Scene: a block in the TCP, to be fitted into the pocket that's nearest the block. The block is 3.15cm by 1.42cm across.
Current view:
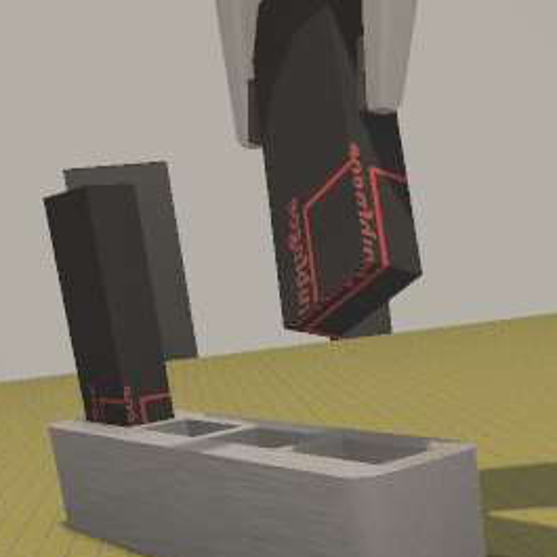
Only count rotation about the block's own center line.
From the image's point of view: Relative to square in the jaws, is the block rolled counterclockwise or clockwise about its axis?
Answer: counterclockwise
